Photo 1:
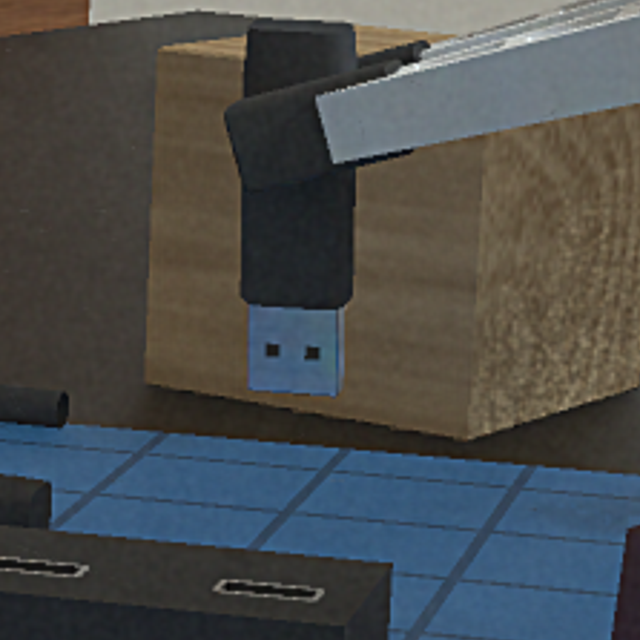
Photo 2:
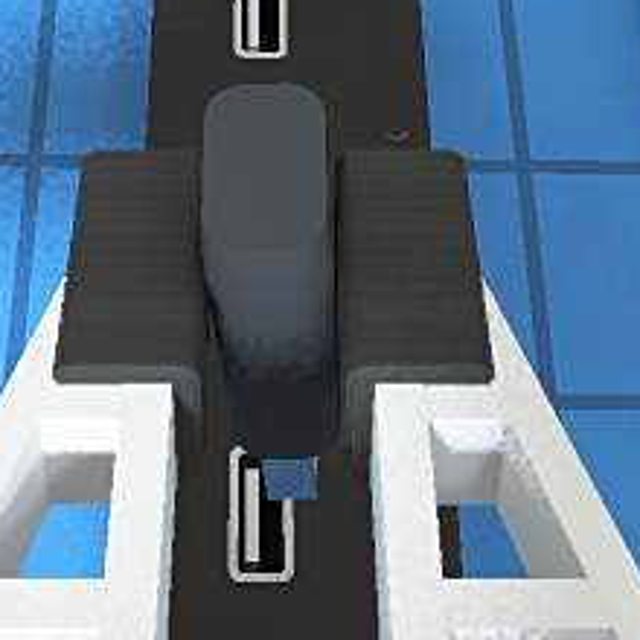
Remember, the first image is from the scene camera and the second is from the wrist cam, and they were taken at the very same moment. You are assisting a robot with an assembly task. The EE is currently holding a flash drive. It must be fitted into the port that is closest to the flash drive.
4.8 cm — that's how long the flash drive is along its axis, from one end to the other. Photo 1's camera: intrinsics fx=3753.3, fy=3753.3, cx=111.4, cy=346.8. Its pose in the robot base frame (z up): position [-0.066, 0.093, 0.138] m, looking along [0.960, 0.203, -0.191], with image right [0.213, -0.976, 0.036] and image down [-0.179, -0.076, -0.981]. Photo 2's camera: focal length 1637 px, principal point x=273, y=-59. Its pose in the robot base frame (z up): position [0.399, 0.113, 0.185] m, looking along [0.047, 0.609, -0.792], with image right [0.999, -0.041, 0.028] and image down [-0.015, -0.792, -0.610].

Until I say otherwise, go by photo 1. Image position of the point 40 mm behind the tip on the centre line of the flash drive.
x=300, y=87

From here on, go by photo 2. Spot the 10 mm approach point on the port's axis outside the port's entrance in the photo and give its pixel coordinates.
x=263, y=478

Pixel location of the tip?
x=291, y=434

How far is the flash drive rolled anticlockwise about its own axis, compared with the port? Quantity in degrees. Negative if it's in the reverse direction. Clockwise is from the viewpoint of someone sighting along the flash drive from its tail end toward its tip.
0

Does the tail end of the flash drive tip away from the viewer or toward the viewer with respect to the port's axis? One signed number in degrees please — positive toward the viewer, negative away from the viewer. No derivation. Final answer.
0

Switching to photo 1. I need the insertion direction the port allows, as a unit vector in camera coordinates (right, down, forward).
[-0.04, 0.98, 0.19]

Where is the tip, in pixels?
x=295, y=389

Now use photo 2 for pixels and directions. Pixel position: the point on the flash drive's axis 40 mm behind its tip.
x=270, y=220

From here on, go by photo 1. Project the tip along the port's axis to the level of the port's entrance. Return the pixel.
x=285, y=587

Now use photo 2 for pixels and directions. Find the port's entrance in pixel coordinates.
x=261, y=512

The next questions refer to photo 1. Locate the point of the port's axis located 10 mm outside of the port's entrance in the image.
x=272, y=516

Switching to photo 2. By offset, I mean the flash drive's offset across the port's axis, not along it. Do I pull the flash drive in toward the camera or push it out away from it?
Push it out away from the camera, 2 mm.

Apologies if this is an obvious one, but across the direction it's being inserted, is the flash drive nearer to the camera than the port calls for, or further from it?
nearer

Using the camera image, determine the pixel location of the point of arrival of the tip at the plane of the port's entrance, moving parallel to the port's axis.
x=282, y=529

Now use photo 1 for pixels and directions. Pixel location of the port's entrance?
x=269, y=590

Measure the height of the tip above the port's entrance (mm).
27 mm

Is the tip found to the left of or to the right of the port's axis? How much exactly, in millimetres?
Right, 2 mm

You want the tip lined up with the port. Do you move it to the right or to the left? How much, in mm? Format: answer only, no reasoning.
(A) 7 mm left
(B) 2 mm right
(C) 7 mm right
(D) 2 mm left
D
